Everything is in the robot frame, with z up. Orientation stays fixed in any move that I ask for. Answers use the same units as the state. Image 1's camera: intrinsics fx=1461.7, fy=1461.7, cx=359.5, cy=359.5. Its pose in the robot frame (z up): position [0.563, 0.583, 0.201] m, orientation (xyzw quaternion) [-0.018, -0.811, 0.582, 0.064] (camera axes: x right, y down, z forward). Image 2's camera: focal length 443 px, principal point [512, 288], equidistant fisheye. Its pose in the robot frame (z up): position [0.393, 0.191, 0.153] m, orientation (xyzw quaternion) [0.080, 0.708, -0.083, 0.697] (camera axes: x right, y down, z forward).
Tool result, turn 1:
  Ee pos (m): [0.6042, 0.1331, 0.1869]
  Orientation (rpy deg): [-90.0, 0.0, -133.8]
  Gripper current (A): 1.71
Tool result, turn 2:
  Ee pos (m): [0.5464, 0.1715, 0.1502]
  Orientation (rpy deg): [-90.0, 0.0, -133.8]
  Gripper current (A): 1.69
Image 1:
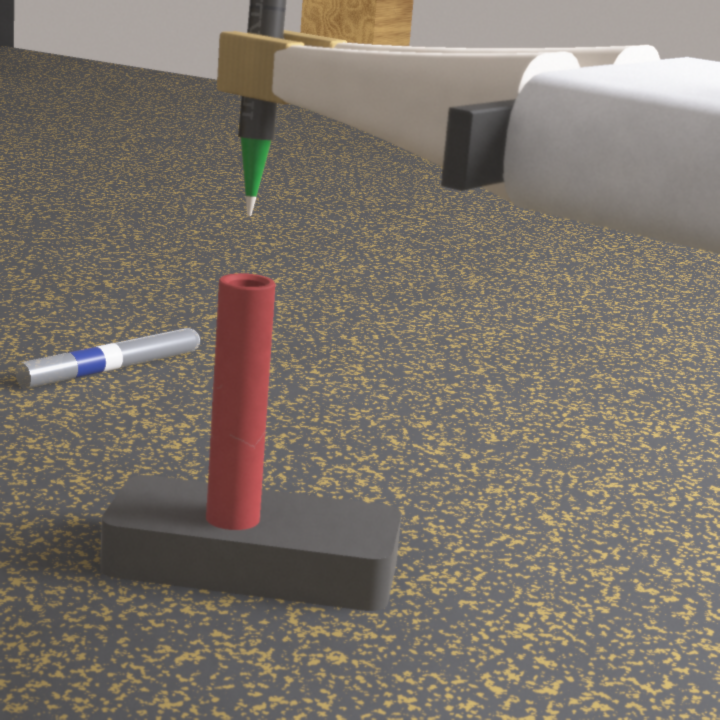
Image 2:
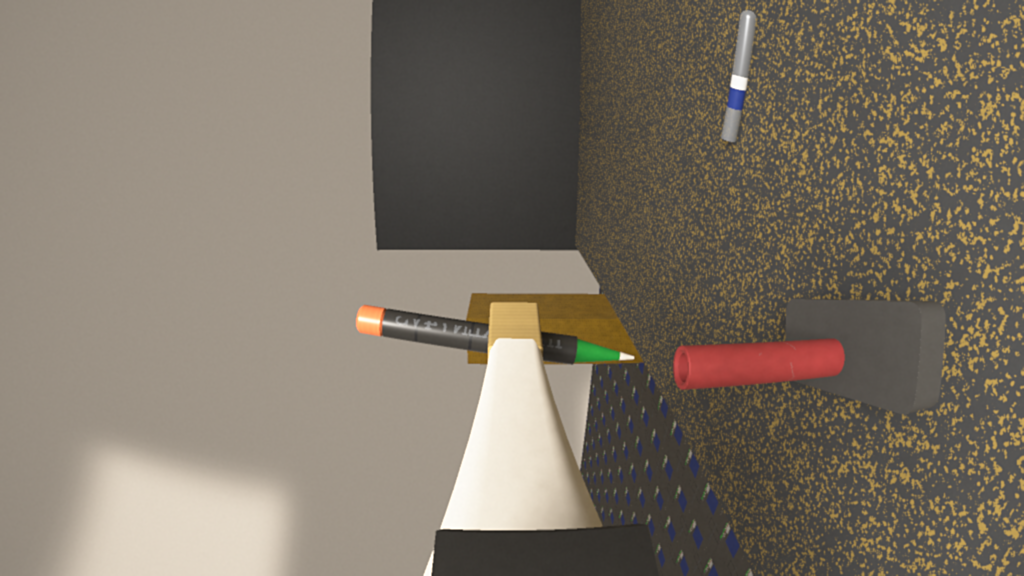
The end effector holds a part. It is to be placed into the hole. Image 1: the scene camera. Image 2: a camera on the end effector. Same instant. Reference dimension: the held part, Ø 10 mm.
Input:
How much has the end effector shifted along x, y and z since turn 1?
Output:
[-0.0578, 0.0384, -0.0367]
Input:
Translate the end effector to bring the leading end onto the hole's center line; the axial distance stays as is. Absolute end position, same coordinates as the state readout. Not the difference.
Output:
[0.5460, 0.1757, 0.1502]
